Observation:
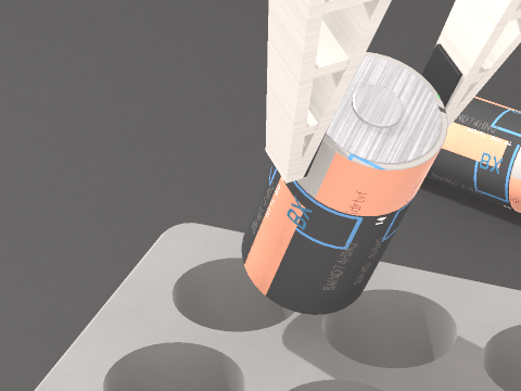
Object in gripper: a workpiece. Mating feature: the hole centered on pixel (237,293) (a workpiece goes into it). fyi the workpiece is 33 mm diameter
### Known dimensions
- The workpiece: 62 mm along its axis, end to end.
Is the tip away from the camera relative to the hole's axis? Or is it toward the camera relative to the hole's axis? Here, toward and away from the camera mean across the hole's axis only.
toward
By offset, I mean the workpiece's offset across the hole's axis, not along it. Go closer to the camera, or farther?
Farther.
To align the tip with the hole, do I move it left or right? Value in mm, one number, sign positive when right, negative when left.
-17.2
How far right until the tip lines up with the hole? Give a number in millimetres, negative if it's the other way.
-17.2
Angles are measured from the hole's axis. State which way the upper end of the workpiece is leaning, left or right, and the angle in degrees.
Right, 13 degrees
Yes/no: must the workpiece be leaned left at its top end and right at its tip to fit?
yes
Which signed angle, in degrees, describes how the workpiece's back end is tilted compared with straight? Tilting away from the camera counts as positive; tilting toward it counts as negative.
-23°
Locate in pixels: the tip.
(305, 258)
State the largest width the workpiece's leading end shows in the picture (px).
132 px
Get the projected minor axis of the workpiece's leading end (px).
105 px
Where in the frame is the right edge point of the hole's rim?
(302, 294)
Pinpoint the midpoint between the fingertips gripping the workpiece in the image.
(357, 140)
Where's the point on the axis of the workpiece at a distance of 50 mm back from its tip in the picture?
(362, 138)
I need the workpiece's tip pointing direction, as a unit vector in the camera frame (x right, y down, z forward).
[-0.22, 0.59, 0.77]
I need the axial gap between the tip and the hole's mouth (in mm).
15.7 mm
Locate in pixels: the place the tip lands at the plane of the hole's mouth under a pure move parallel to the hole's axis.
(304, 310)
